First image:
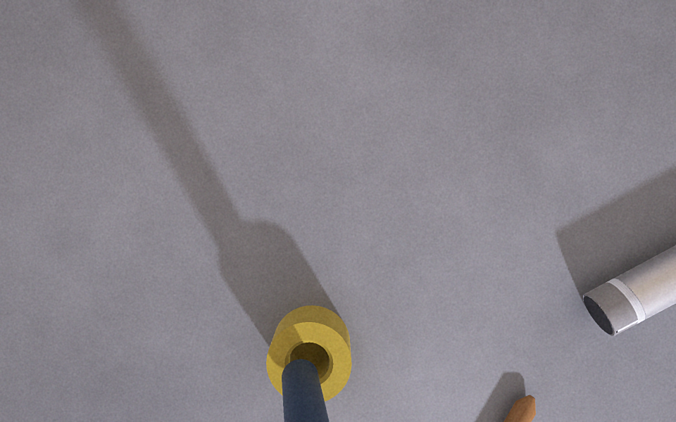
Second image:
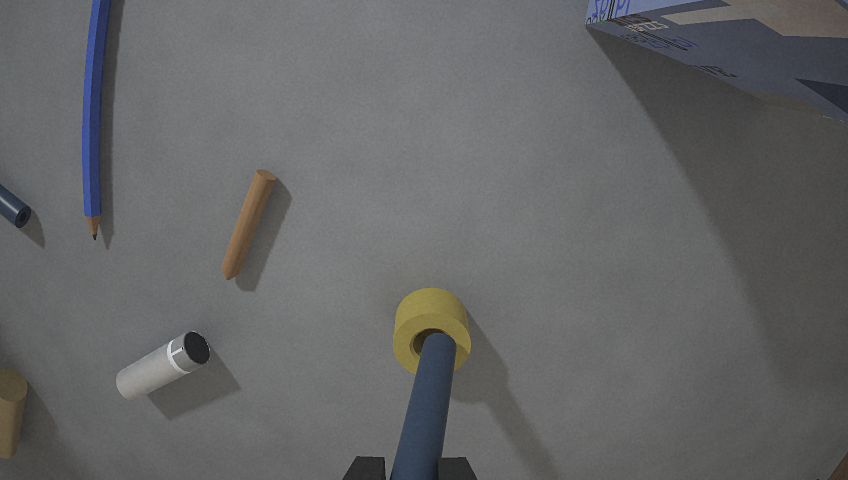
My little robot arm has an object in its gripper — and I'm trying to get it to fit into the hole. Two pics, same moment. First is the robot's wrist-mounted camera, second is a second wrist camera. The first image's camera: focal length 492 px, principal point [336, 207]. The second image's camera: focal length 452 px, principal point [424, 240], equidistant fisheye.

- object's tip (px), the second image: [439, 346]
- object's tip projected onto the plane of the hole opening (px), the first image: [300, 371]
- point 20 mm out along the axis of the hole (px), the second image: [432, 387]
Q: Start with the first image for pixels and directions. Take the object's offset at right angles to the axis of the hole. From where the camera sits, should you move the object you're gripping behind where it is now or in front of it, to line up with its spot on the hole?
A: In front
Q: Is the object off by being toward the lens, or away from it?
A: Away from the lens, 3 mm.
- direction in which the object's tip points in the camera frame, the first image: [-0.14, -0.08, 0.99]
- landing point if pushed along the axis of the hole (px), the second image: [439, 340]
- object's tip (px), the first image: [299, 376]
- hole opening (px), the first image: [308, 363]
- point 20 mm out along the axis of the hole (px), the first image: [304, 396]
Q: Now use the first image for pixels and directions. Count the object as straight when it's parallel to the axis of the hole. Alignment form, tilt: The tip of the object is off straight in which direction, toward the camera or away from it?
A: The tip is off straight by 2° away from the camera.
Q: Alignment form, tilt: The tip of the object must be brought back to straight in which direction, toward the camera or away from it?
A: The tip must be brought back 2° toward the camera.
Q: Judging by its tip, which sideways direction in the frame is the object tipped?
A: Left
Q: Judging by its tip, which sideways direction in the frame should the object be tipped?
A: Right
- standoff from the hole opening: 4 mm
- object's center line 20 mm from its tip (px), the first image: [304, 411]
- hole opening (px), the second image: [431, 346]
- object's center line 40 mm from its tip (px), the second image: [421, 442]
